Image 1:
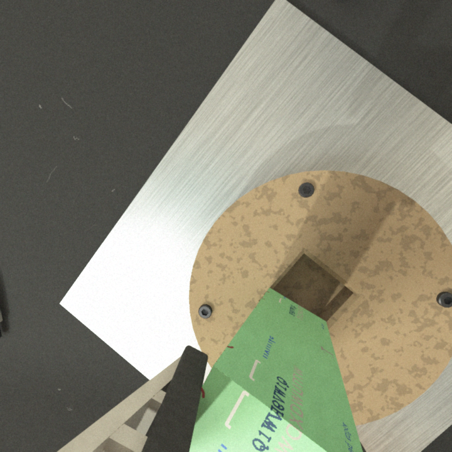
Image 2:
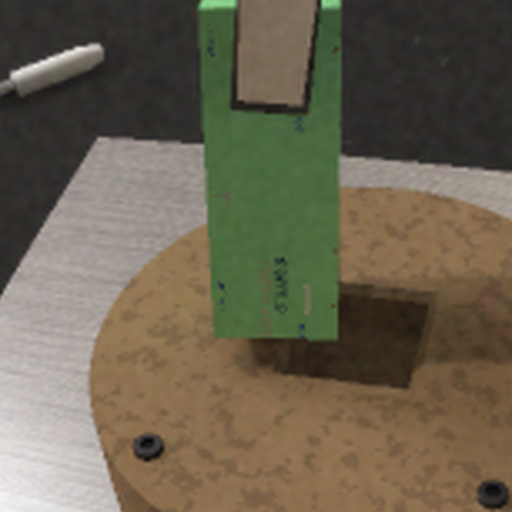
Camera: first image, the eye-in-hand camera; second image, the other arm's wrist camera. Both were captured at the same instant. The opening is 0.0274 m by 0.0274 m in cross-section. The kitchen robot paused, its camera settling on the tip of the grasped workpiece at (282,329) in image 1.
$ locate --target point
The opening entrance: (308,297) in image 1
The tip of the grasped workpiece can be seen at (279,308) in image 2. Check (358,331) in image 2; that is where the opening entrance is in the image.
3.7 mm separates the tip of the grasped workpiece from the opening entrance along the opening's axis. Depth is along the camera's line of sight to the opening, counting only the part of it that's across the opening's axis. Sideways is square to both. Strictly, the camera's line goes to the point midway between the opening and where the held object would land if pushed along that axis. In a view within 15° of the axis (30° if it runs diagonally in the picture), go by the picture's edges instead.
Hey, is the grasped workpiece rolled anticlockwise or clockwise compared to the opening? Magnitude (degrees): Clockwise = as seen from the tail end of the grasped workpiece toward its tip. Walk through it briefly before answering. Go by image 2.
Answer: Across its tip, its midline runs from (219,307) to (338,308)
Matched to the opening, that would run from (222,301) to (337,314)
So it's rolled about 12° anticlockwise
Answer: anticlockwise, 12°
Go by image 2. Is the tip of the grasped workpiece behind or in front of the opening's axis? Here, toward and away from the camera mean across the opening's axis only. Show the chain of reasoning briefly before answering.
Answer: Image 2: tip at (279,308), opening at (358,331)
Image 1: tip at (282,329), opening at (308,297)
Let g be the gap along the axis, d the offset away from image 2's camera, and s the offset to the right in image 2
s ≈ -17.0 mm
In image 2 it looks 6.0 mm out along the axis: 0.72 g + 0.69 d + 0.03 s = 6.0
In image 1 it looks 7.0 mm out along the axis: 0.4 g - 0.72 d - 0.56 s = 7.0
Solving: g = 3.7 mm, d = 5.6 mm
Answer: behind
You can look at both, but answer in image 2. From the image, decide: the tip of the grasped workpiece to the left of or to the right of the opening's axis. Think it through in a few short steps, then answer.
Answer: Tip at (279,308), opening at (358,331)
Gap along the axis ≈ 3.7 mm
Pushed straight in, it lands at (280,320)
Its miss has a component of 76.7 px to the left
Scale that way ≈ 4.51 px/mm
Offset = 76.7 / 4.51 = 17.0 mm
Answer: left
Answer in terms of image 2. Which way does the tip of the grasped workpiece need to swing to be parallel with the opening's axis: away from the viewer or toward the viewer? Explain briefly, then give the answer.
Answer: Tip at (279,308)
30 mm back along its center line: (276,183)
If it were straight, that would be at (267,200)
The difference has a component of 19.2 px away from the viewer
At about 2.88 px/mm, that's 19.2 / 2.88 = 6.7 mm
Its tail end leans asin(6.7 / 30) = 13° that way, so its tip points toward the viewer
Answer: away
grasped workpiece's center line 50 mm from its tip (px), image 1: (265,401)
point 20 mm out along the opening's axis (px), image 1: (320,318)
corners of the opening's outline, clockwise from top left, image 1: (304,254), (355,294), (312,339), (264,300)
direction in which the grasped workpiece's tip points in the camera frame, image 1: [0.30, 0.06, 0.95]
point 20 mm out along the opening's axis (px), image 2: (354,262)
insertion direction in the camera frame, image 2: [0.02, 0.69, 0.72]
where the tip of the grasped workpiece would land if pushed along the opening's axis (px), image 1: (281,325)
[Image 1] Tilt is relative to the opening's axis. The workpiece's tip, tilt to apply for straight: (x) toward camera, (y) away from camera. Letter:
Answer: x
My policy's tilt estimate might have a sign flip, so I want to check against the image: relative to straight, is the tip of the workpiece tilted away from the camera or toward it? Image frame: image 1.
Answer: The tip is tilted away from the camera.
